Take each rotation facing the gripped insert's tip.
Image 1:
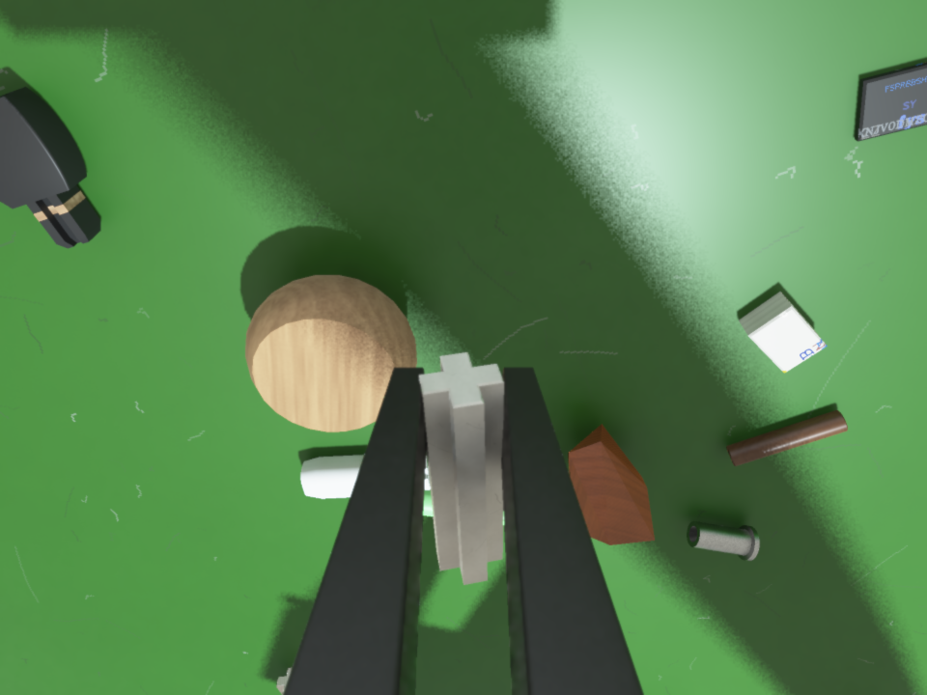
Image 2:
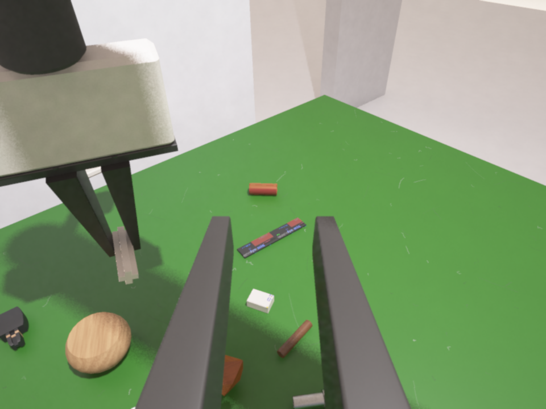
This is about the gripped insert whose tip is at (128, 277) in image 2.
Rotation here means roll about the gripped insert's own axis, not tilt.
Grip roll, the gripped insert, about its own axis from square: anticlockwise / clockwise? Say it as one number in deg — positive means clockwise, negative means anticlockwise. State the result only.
11

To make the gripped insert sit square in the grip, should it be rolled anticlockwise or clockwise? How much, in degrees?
11° anticlockwise
